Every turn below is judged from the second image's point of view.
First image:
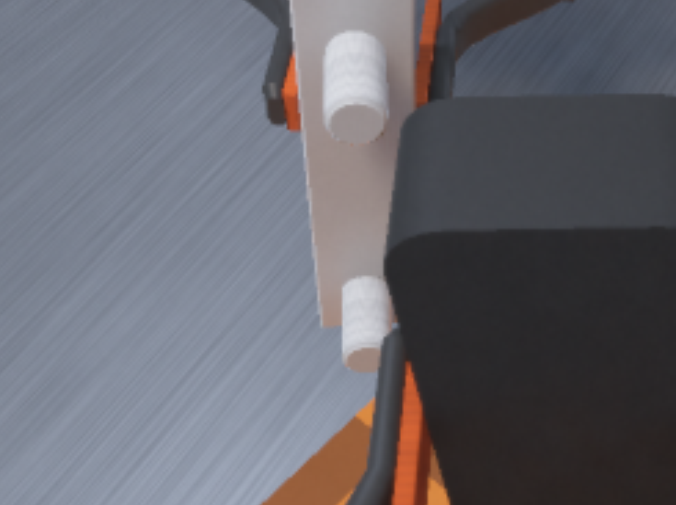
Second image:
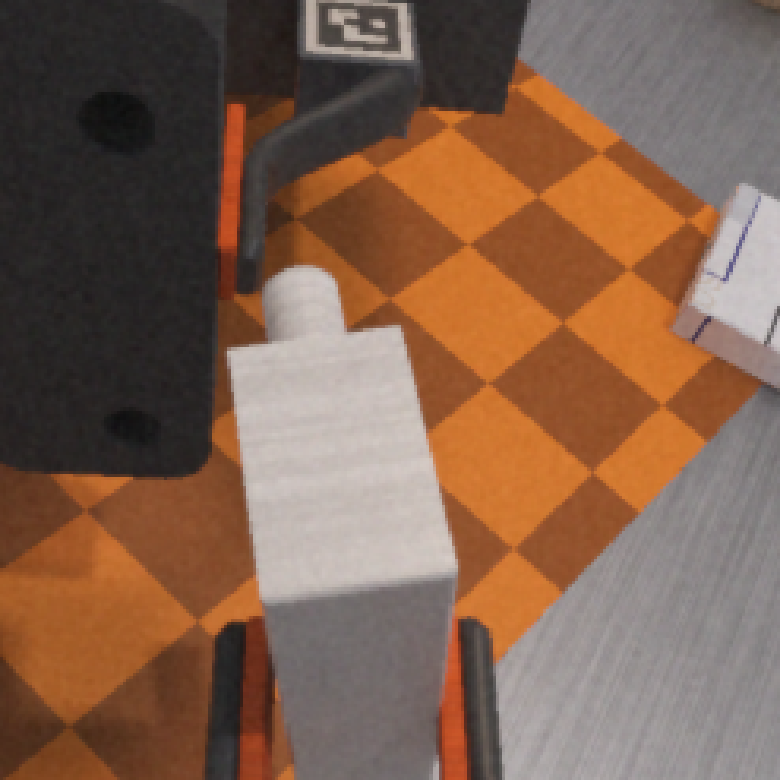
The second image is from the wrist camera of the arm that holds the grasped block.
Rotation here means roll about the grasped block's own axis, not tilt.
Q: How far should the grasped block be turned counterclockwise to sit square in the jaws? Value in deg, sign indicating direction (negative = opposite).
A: 0
